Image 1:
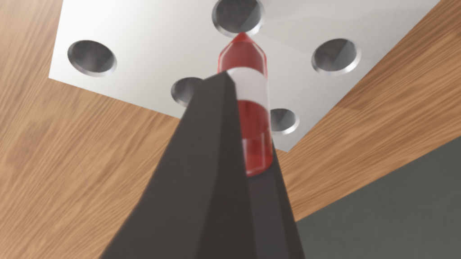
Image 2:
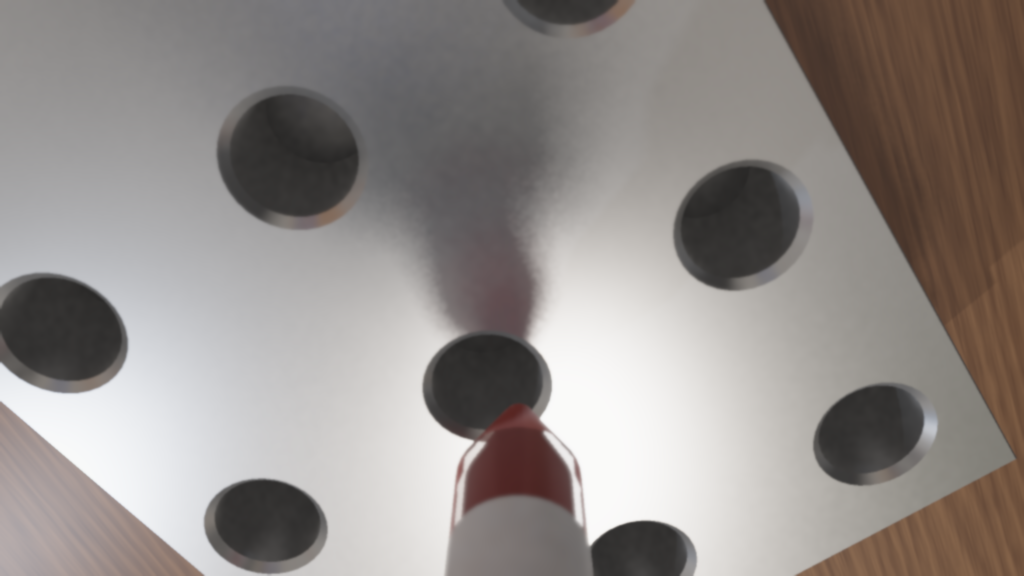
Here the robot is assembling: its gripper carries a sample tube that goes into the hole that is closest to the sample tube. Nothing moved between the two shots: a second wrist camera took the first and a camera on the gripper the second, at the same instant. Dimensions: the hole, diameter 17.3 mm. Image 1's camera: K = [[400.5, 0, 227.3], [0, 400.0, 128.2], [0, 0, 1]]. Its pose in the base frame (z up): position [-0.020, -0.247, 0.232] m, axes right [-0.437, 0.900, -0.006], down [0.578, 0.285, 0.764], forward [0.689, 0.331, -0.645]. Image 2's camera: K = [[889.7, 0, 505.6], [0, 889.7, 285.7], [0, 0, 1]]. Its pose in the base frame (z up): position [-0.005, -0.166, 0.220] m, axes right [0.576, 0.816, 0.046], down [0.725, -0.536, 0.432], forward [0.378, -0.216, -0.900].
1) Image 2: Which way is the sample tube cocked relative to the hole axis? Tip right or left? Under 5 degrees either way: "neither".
neither
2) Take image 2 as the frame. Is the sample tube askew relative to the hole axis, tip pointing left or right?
right
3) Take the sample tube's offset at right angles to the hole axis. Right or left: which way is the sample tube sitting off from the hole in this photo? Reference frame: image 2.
right
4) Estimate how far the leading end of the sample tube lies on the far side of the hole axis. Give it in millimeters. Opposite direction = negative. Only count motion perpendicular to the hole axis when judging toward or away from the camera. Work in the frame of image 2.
1.0
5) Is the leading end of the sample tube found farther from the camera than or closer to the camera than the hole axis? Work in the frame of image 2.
farther
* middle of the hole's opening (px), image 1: (238, 16)
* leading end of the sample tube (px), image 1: (242, 36)
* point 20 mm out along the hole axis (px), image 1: (239, 51)
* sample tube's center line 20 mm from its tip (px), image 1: (242, 71)
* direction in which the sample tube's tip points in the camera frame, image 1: [0.03, -0.73, 0.69]
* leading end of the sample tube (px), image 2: (518, 415)
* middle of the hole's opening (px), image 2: (487, 388)
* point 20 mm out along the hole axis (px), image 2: (491, 469)
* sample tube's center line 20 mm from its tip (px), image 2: (518, 504)
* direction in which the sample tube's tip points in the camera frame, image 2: [0.01, -0.43, 0.90]
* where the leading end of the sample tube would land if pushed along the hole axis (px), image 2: (516, 391)
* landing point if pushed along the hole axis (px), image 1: (242, 26)
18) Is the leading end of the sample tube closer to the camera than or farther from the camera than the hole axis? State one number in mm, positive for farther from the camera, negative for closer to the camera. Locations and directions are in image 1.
4.2
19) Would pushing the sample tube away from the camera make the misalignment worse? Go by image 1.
Yes
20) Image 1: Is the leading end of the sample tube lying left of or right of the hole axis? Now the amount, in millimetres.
1.3 mm right
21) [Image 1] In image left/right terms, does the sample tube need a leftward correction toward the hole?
Yes
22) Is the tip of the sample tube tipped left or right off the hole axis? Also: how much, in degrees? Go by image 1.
1 degree right
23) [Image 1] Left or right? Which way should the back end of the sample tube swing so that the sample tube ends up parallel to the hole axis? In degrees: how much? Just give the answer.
1 degree right
